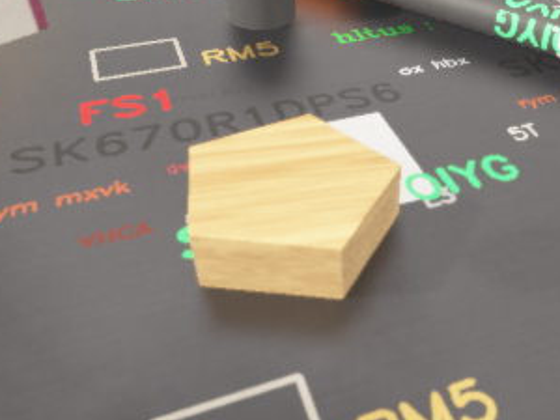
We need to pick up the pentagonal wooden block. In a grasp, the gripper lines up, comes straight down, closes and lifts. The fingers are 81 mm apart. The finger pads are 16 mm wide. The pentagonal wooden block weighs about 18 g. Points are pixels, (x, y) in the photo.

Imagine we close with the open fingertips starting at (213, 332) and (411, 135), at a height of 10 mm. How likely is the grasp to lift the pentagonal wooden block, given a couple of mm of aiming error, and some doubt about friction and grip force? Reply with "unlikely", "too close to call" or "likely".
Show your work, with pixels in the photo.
Way in: clear.
The fingers overlap it by 6 mm from their tips.
Width at the pads: 44 mm
Once gripped, the pads press on it about 20° from head-on.
Weight: about 18 g
Center of mass: (289, 202), 13 mm horizontally from the middle of where it's gripped
The pads can hold that.
Answer: likely
